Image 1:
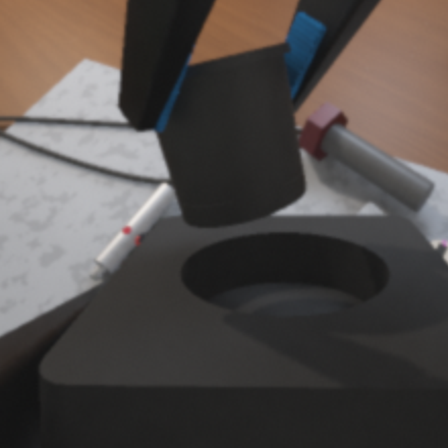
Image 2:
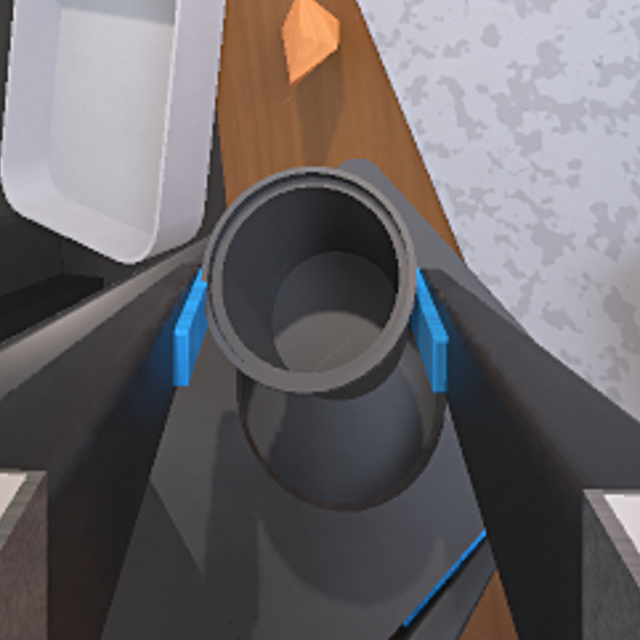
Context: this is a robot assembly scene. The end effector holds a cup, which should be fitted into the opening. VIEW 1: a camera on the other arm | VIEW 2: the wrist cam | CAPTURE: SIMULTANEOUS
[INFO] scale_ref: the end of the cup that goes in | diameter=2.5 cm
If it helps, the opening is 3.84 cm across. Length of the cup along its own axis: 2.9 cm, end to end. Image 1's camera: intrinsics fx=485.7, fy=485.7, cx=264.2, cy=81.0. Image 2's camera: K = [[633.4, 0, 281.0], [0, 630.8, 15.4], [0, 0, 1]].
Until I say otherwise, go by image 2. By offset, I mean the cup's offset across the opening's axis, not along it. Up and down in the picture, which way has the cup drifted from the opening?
Up
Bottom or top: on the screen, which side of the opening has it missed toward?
top
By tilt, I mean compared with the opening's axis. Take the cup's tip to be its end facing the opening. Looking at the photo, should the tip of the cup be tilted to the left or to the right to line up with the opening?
To the left.
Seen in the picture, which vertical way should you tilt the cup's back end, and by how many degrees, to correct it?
Down, 7°
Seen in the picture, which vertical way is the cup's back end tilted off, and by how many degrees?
Up, 7°
